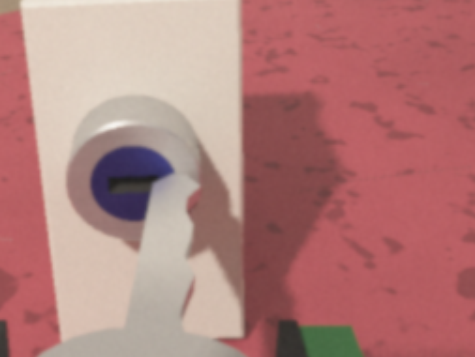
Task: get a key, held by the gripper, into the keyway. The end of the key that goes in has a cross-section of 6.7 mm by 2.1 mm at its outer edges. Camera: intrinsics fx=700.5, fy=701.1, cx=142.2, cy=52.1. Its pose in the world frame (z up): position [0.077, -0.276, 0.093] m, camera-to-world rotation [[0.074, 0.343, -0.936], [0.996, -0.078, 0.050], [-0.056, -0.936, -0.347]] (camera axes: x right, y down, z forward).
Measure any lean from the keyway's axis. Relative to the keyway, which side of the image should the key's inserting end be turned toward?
Left
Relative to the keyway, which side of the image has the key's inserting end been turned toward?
Right
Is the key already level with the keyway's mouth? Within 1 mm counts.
Yes
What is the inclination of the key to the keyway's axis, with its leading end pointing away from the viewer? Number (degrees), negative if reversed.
2.3
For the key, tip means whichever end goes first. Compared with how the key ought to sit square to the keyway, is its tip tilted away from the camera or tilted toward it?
Away from the camera
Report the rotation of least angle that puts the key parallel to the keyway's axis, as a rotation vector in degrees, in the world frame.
[0, 3, 6]
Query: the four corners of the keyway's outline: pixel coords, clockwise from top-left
(107, 176), (158, 174), (159, 191), (108, 193)
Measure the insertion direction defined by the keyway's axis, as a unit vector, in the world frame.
[-1.00, 0.09, 0.00]
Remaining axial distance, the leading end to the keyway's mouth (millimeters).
0.3 mm
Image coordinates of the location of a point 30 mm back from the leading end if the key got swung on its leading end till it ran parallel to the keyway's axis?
(188, 331)
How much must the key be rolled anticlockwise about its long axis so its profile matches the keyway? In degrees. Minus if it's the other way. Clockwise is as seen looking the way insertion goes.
3.2
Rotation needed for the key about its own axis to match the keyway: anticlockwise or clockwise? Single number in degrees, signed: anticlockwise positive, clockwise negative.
3.2
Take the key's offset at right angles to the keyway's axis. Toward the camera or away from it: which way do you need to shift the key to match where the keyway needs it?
Away
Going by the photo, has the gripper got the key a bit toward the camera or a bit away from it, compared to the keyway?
A bit toward the camera, 0.7 mm.
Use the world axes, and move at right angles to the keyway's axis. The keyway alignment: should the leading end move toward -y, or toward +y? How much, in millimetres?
-y, 6.5 mm
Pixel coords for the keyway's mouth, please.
(133, 184)
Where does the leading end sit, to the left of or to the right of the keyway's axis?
Right
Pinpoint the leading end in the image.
(178, 180)
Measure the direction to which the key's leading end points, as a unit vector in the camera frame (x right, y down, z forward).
[0.11, -0.31, 0.94]
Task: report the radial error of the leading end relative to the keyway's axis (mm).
6.6 mm
